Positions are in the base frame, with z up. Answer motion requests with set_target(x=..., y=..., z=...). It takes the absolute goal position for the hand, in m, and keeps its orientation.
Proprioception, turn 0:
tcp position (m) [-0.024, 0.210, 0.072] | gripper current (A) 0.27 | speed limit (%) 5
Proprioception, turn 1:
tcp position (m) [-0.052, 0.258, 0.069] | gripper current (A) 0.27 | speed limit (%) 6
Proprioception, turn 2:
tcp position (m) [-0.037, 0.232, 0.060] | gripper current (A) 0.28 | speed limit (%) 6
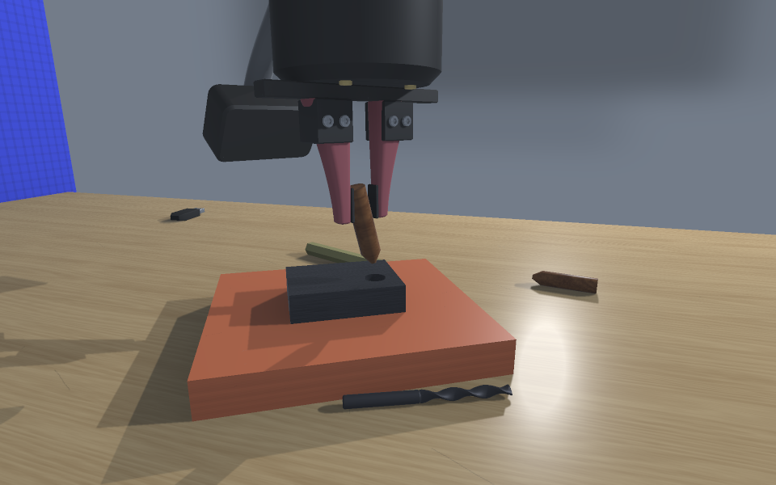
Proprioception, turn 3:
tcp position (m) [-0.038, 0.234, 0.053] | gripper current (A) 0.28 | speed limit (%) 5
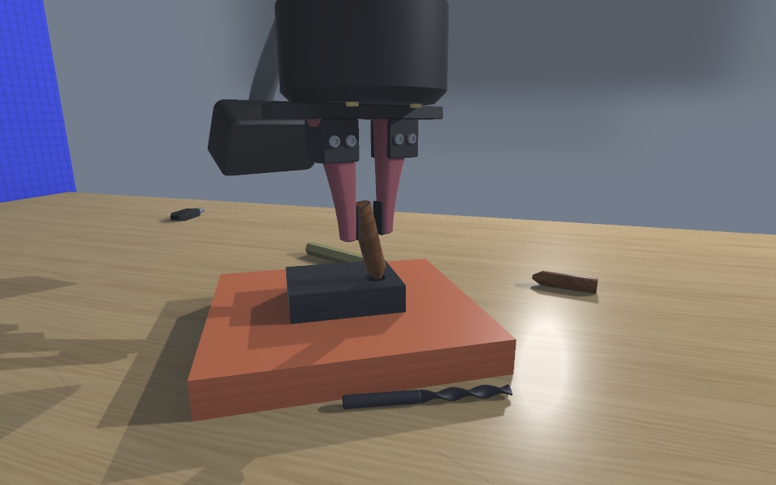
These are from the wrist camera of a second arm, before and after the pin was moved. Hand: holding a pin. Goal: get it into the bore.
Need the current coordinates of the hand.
[-0.038, 0.234, 0.053]
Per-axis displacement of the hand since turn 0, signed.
[-0.014, 0.024, -0.019]
